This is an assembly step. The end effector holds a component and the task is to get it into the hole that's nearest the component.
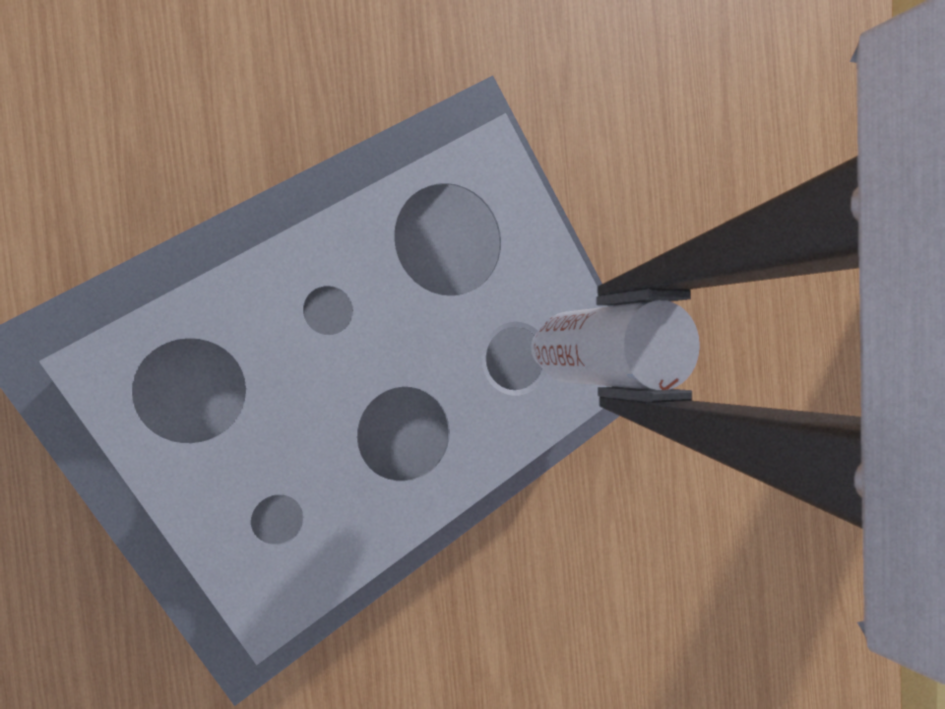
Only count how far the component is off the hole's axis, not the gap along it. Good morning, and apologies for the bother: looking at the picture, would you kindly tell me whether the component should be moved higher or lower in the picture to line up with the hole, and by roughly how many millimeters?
Lower, by 3.5 mm
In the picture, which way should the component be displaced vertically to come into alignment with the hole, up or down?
Down
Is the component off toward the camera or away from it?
toward
